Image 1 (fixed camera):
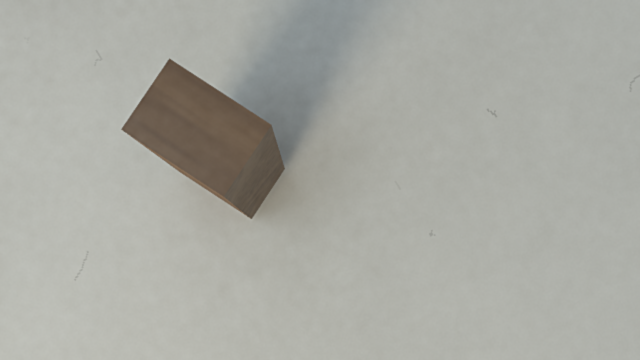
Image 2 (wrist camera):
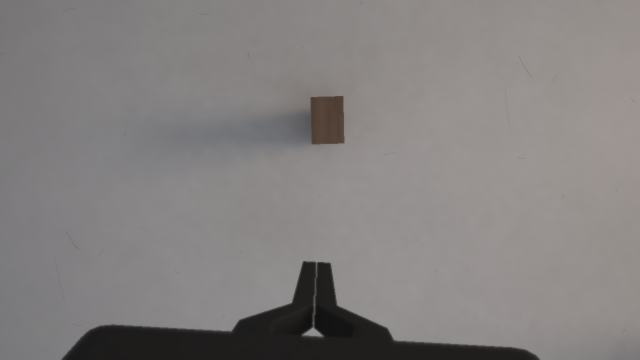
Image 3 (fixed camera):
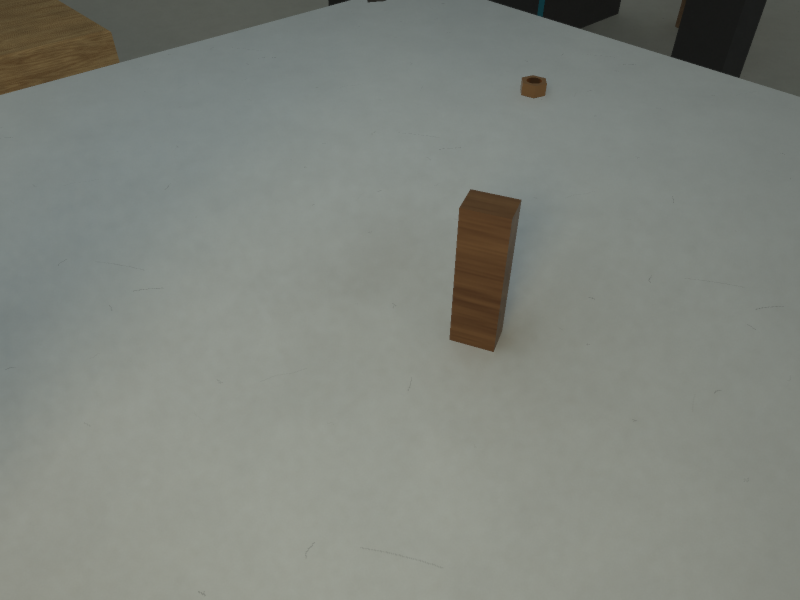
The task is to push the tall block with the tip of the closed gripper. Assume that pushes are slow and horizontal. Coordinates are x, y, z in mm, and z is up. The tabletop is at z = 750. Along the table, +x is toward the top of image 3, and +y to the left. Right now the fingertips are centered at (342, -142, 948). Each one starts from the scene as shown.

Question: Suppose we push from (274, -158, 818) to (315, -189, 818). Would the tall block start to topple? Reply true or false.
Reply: true

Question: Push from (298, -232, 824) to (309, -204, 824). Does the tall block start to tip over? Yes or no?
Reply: Yes

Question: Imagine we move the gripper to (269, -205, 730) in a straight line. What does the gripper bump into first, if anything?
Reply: The tall block

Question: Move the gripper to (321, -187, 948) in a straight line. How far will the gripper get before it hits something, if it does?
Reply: All the way

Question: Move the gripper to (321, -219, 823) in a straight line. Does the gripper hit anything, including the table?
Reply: Yes.
